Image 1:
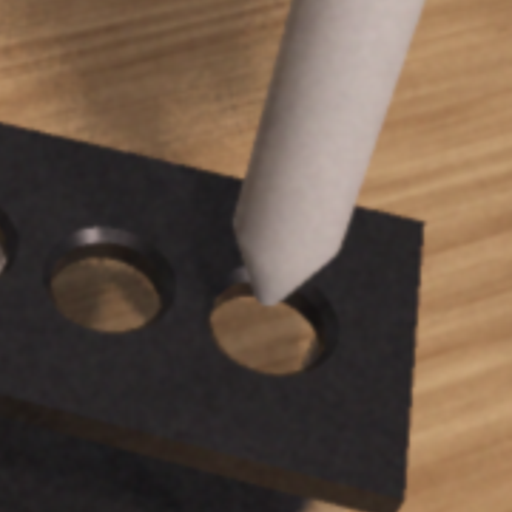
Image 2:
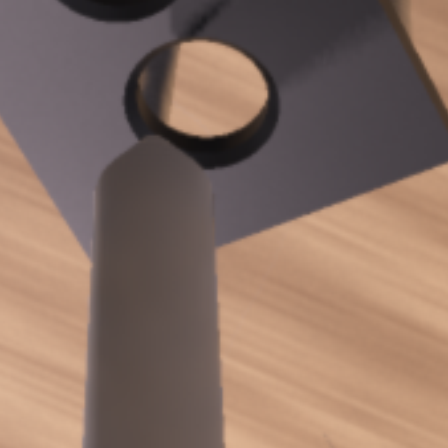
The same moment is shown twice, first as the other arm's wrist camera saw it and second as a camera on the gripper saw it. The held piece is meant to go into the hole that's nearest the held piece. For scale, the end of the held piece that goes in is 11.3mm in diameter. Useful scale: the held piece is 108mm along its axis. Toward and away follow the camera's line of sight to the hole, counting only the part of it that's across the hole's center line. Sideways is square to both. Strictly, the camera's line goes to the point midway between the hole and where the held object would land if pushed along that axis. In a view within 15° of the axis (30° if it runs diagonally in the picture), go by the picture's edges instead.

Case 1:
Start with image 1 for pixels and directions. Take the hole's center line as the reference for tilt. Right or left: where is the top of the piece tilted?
left
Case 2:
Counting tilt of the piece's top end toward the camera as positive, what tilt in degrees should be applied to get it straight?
6°
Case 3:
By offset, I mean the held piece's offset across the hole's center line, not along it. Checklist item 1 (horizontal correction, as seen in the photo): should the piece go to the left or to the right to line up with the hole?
Right
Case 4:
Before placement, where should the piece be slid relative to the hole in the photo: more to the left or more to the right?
It should be slid more to the right.
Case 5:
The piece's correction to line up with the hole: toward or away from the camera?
Away
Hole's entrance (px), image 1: [270, 319]
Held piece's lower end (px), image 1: [266, 296]
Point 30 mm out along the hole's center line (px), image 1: [340, 141]
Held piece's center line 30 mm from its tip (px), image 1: [332, 79]
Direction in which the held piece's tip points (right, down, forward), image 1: [-0.04, 0.73, 0.68]
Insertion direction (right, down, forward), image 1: [-0.05, 0.64, 0.76]
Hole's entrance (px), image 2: [201, 104]
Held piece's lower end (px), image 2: [153, 147]
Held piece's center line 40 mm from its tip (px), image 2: [153, 380]
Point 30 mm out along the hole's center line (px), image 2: [179, 281]
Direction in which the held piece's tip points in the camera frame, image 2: [0.00, -0.42, 0.91]
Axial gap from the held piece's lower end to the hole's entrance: 0.8 cm
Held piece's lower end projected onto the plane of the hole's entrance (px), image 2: [160, 102]
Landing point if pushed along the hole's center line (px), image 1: [250, 339]
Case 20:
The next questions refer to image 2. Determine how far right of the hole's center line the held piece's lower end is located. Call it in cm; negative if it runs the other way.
-0.4
